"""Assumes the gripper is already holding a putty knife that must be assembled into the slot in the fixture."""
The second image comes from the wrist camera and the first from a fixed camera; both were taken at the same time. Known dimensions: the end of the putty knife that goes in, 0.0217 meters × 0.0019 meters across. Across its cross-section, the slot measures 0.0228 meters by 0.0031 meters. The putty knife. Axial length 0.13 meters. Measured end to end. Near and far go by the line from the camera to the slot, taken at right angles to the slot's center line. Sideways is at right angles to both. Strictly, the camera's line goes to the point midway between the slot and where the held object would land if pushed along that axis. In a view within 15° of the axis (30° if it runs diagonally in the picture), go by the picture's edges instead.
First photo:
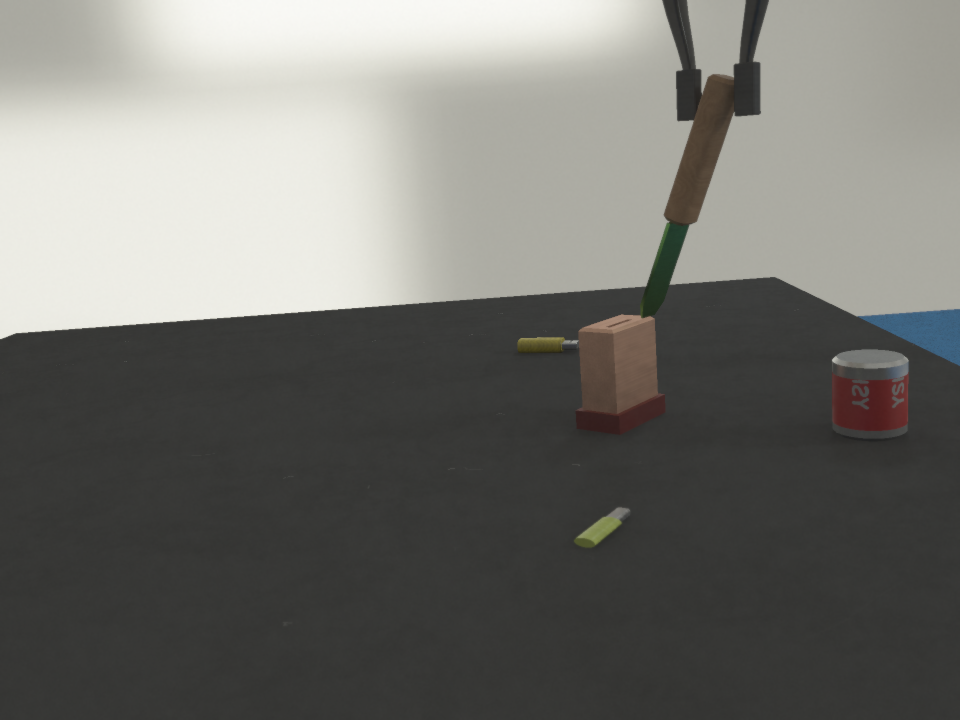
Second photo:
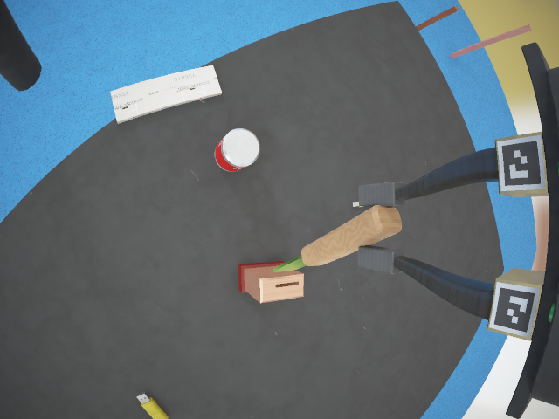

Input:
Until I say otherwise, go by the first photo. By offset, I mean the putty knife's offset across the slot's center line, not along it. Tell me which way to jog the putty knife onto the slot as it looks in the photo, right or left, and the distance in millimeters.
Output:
Left, 16 millimeters
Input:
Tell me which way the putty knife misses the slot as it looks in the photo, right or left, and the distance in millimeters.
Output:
Right, 16 millimeters
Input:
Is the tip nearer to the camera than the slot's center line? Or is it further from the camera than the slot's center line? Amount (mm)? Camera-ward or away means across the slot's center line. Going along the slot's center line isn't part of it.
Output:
1 mm nearer
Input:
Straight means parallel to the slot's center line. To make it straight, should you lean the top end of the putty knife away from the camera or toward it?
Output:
away
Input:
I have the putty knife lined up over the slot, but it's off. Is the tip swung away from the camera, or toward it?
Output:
Away from the camera.
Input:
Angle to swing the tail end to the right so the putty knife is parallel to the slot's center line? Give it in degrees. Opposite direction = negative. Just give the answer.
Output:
-19
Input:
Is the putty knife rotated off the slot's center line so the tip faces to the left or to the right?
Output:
Left
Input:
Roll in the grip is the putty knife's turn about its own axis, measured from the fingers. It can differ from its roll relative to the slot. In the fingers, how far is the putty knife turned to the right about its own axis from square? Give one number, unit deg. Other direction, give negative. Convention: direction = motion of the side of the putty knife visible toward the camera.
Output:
-1
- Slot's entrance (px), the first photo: (618, 323)
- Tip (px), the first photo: (647, 316)
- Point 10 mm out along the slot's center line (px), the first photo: (618, 305)
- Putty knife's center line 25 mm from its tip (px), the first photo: (661, 274)
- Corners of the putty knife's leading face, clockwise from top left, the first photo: (640, 317), (653, 314), (654, 314), (642, 318)
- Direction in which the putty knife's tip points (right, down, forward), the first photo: [-0.23, 0.88, 0.42]
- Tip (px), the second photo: (281, 271)
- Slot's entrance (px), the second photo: (287, 284)
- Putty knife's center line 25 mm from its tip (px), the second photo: (293, 265)
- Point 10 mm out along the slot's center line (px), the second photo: (292, 287)
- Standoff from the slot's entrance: 3 mm
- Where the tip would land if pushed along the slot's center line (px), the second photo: (279, 270)
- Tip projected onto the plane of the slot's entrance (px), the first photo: (648, 322)
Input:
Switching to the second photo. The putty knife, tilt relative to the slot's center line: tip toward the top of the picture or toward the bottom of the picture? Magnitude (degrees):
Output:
18° down
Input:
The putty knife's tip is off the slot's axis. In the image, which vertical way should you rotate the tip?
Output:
Up
